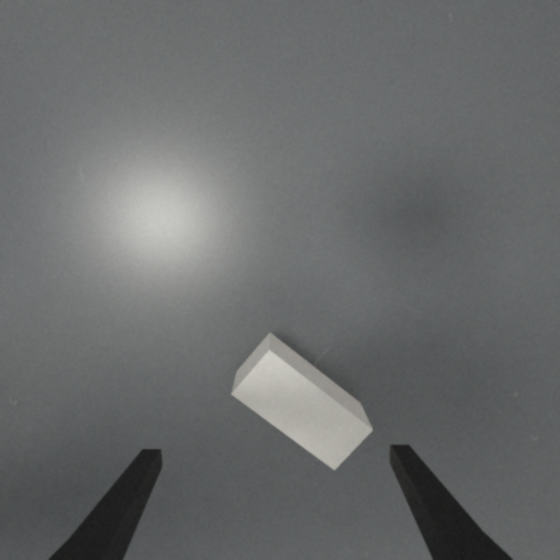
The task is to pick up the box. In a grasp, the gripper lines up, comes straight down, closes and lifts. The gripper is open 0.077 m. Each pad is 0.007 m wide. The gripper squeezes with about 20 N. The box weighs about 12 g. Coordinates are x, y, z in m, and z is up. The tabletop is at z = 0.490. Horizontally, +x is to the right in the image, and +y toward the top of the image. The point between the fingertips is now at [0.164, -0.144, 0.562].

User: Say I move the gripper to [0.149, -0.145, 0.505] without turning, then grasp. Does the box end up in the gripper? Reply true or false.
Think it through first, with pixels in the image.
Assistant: Open fingertips: [169, 380] and [322, 378]
Their height above the table: 0.015 m
Way in: a finger hits the box at [325, 393].
Answer: false

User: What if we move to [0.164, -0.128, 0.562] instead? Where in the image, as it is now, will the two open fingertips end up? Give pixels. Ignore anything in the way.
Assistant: [159, 415] and [392, 411]
